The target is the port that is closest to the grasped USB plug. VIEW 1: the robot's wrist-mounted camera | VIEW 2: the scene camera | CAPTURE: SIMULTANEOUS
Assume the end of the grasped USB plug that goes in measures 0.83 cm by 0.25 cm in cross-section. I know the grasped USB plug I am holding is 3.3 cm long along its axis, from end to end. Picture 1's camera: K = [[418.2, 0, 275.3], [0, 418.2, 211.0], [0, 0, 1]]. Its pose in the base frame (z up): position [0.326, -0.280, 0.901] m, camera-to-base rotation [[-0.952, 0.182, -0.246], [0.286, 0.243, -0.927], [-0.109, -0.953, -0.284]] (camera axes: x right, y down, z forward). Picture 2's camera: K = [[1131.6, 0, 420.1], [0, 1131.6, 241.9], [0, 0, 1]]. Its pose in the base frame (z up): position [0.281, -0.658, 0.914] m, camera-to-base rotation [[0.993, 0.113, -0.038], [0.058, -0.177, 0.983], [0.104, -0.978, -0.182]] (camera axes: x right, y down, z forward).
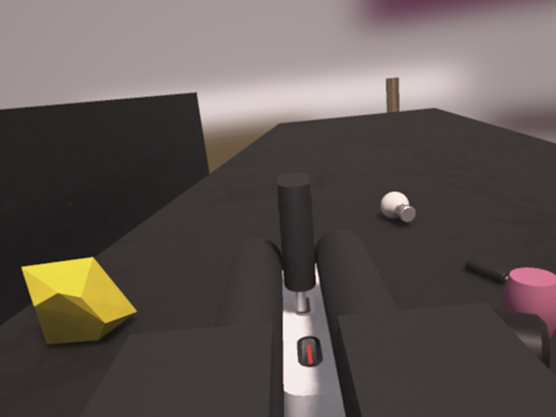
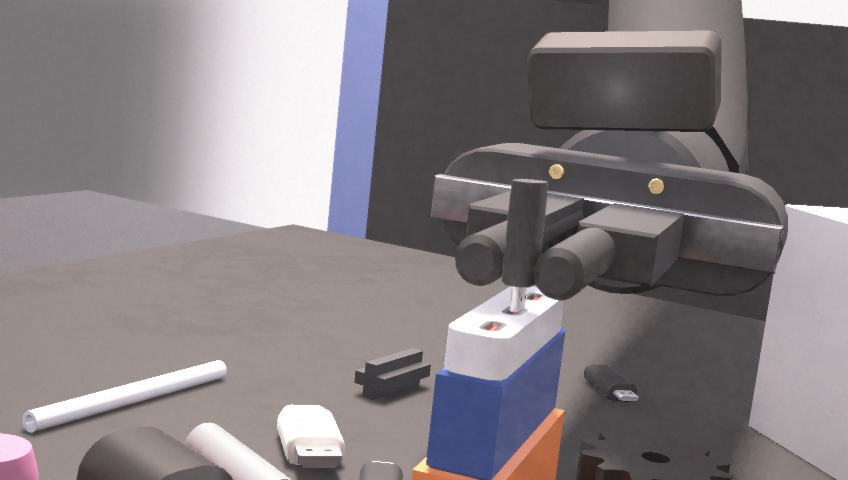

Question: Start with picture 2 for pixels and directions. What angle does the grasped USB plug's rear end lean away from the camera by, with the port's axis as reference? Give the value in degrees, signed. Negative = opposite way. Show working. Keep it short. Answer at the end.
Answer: If it were straight, the grasped USB plug would be seen about 77° from end-on
It's seen about 80° from end-on
Its rear end leans 80 - 77 = 3° further from the camera, so its tip points nearer to the camera
So: 3
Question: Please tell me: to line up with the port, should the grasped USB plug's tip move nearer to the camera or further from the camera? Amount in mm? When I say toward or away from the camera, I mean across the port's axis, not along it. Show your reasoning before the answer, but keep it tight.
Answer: Picture 2: tip at [517, 310], port at [514, 310]
Picture 1: tip at [301, 303], port at [304, 305]
Let g be the gap along the axis, d the offset away from picture 2's camera, and s the offset to the right in picture 2
s ≈ 0.6 mm
In picture 2 it looks 0.2 mm out along the axis: 0.97 g + 0.23 d = 0.2
In picture 1 it looks 0.4 mm out along the axis: 0.87 g - 0.48 d - 0.12 s = 0.4
Solving: g = 0.3 mm, d = -0.4 mm
So: 0.4 mm further
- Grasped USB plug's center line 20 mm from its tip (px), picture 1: [296, 232]
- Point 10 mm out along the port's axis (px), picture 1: [300, 269]
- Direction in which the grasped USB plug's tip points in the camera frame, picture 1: [0.07, 0.94, 0.33]
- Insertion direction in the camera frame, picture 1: [0.11, 0.95, 0.28]
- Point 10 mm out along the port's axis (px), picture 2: [519, 273]
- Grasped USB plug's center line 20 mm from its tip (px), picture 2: [524, 233]
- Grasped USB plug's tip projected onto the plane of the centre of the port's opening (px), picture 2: [517, 311]
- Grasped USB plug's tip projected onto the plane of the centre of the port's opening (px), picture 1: [301, 304]
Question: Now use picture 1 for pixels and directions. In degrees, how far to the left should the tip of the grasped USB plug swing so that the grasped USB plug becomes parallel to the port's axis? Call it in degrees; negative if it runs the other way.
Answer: -2
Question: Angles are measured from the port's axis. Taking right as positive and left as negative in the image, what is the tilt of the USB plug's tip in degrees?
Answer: -2°
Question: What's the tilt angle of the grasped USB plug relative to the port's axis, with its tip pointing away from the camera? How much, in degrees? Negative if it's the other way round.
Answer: 3
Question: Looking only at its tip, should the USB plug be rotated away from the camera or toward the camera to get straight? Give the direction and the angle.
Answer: Toward the camera, 3°
